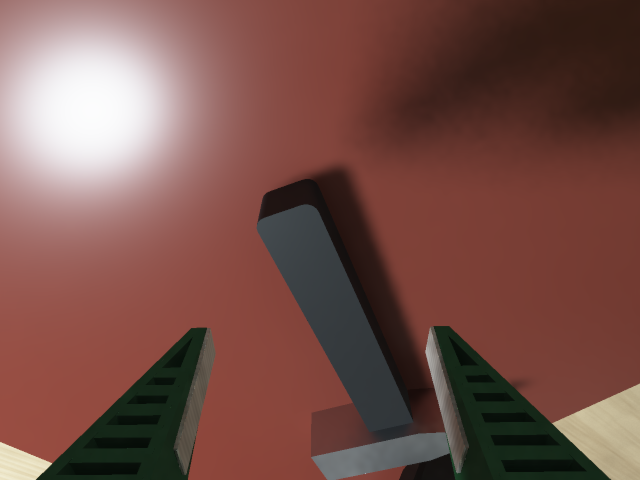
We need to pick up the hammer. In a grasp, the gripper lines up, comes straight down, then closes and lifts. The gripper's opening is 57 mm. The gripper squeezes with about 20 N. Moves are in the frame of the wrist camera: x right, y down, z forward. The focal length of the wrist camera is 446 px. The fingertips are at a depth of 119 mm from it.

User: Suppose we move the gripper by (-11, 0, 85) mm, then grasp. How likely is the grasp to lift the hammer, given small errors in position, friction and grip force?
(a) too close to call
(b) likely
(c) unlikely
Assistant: c

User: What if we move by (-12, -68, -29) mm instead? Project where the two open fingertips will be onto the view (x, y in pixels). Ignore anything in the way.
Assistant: (120, 34) and (403, 33)

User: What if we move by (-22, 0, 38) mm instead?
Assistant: (175, 316) and (338, 315)
